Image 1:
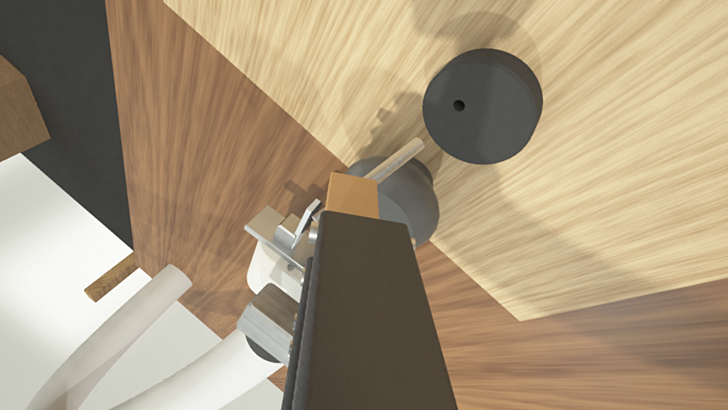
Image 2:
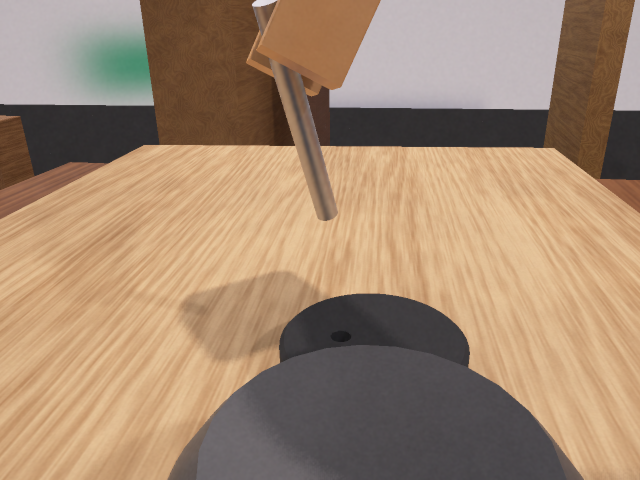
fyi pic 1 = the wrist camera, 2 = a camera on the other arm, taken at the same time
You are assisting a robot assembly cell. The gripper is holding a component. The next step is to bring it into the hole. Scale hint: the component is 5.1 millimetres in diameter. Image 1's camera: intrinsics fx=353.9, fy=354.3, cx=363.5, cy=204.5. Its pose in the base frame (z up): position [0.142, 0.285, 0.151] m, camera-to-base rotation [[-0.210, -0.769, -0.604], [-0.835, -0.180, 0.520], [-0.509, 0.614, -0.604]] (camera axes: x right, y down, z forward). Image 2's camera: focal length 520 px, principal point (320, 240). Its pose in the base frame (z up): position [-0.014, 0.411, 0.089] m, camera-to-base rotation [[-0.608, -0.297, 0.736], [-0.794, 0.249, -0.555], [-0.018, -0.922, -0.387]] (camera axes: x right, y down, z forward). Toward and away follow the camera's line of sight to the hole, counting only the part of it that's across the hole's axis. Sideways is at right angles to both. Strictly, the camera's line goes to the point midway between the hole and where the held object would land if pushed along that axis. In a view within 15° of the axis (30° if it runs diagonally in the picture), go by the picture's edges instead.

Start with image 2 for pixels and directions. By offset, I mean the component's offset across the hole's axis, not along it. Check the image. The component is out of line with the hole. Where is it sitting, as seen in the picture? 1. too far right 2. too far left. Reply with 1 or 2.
2
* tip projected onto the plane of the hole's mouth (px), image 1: (452, 102)
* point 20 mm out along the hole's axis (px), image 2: (340, 266)
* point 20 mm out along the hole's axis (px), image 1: (441, 128)
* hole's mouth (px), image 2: (340, 335)
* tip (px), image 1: (419, 143)
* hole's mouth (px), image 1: (458, 105)
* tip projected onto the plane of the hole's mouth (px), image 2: (329, 337)
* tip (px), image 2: (327, 213)
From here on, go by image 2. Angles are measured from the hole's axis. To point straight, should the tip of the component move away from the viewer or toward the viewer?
toward
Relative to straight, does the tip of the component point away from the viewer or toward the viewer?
away
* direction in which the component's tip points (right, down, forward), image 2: [0.23, 0.73, 0.64]
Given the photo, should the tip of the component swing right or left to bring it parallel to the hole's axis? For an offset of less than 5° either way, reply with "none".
left
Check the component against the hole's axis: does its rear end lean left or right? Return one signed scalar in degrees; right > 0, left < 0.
-12
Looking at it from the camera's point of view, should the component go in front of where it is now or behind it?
behind
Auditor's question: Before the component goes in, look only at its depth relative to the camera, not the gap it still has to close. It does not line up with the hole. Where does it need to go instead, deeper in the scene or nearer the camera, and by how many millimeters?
Deeper in the scene, 0.8 mm
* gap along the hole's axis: 34.1 mm
